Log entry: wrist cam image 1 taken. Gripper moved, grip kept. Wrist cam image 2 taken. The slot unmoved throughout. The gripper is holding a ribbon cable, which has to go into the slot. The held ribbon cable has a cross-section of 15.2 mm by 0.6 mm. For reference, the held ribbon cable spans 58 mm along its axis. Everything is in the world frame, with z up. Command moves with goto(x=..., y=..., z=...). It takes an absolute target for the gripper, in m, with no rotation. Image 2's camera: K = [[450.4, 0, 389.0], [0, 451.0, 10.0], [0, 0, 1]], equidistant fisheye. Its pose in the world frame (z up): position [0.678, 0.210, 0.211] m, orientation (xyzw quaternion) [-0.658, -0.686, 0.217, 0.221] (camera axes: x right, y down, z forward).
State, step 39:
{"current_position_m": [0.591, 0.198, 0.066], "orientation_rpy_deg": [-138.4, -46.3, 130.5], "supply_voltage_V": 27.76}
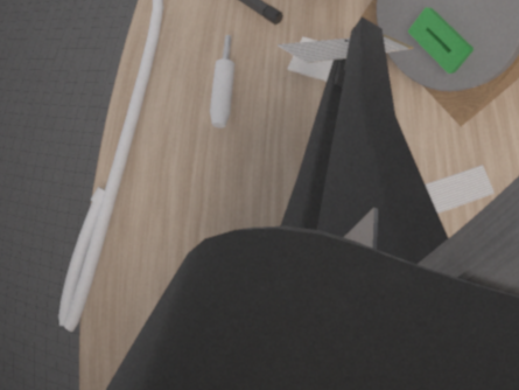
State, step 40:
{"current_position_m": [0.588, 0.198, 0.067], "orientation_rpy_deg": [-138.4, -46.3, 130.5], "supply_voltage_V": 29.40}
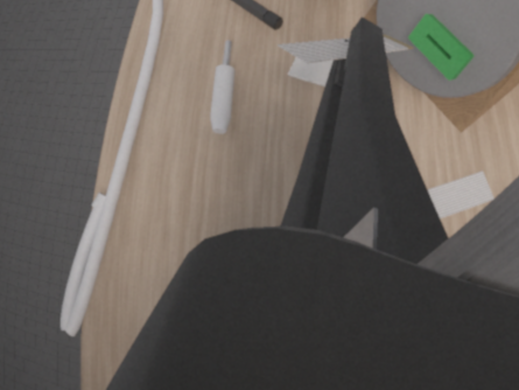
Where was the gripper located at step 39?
[0.591, 0.198, 0.066]
